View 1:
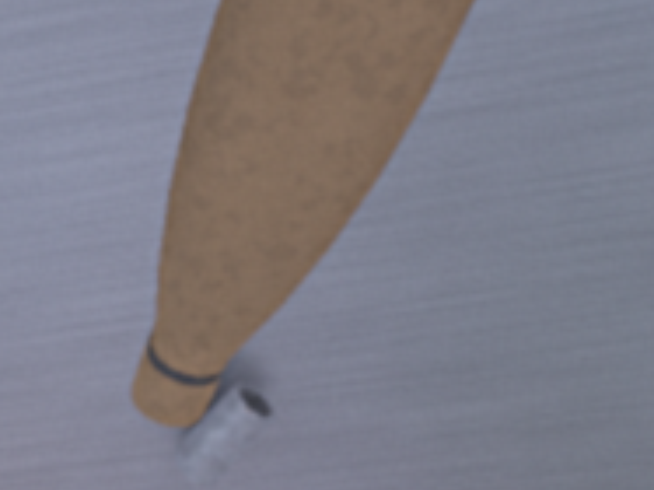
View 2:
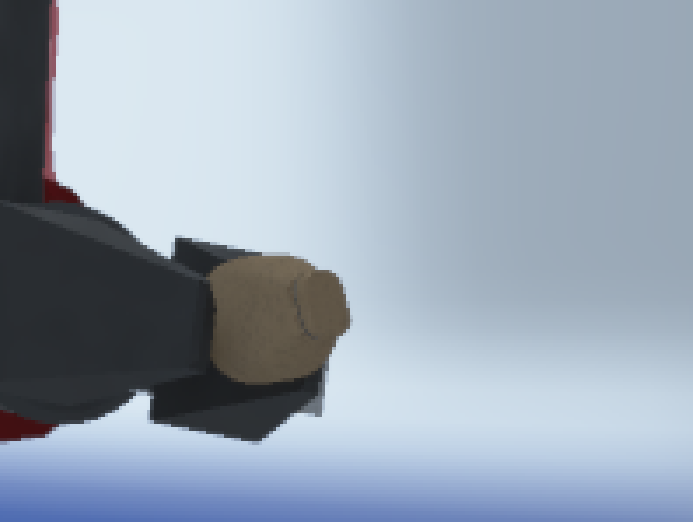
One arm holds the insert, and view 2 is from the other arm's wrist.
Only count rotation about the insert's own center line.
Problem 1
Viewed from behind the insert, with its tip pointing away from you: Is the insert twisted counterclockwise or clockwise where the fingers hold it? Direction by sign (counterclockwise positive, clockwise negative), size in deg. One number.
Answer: -19

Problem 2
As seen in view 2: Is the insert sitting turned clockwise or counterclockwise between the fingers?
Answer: counterclockwise
